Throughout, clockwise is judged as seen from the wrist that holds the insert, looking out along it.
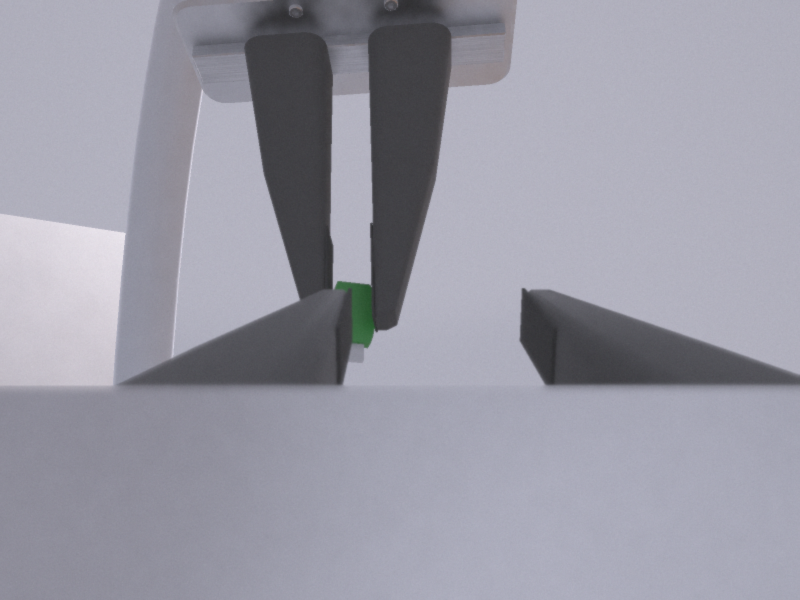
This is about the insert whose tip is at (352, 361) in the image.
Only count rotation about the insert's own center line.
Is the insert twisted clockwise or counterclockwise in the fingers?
Counterclockwise

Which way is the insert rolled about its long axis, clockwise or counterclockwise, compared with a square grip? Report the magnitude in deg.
19° counterclockwise
